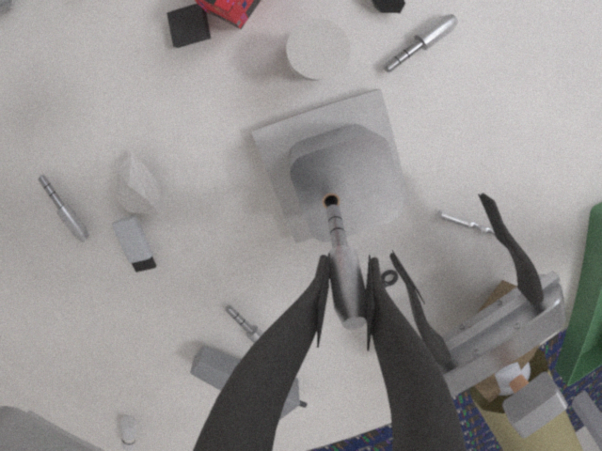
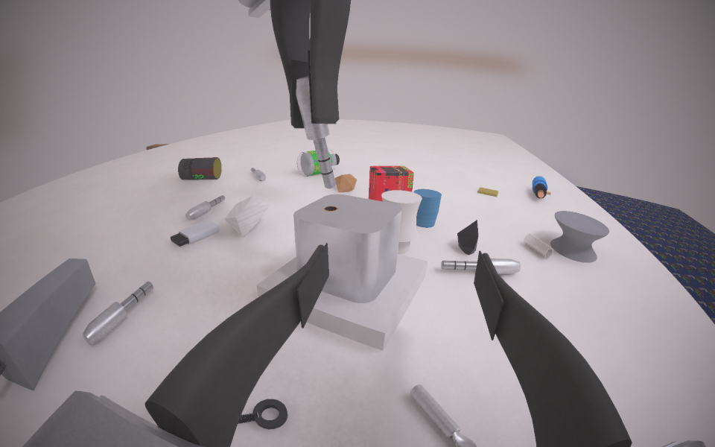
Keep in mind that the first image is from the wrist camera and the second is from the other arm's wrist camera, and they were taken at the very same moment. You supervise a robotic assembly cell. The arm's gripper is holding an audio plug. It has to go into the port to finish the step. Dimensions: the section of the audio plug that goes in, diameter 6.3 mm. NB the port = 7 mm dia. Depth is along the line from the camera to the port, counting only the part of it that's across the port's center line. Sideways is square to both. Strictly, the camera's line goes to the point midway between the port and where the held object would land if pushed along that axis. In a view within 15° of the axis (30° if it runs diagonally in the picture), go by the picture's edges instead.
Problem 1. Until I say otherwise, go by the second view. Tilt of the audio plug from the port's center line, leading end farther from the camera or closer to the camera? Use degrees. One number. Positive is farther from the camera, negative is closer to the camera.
10

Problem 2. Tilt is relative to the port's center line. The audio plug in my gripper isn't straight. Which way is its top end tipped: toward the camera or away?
Toward the camera.

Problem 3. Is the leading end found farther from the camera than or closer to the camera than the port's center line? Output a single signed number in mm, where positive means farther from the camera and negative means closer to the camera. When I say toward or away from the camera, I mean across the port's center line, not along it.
1.3

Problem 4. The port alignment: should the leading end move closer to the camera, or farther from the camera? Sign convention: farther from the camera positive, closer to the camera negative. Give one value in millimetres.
-1.3

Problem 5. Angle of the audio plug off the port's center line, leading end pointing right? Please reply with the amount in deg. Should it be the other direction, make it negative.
12

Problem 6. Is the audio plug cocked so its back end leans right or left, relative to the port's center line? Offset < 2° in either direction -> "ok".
left
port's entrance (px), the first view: (331, 201)
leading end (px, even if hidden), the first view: (332, 209)
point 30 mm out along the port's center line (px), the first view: (341, 226)
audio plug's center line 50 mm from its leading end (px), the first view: (349, 297)
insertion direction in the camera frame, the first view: [-0.05, -0.41, 0.91]
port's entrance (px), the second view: (330, 208)
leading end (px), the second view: (330, 186)
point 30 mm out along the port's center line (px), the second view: (331, 155)
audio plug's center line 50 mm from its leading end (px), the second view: (309, 98)
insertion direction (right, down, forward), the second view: [-0.03, 0.92, 0.39]
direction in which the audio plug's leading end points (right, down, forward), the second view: [0.17, 0.82, 0.55]
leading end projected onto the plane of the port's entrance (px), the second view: (330, 207)
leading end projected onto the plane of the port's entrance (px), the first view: (329, 200)

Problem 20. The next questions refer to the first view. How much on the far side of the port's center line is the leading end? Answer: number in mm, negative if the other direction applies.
-1.1
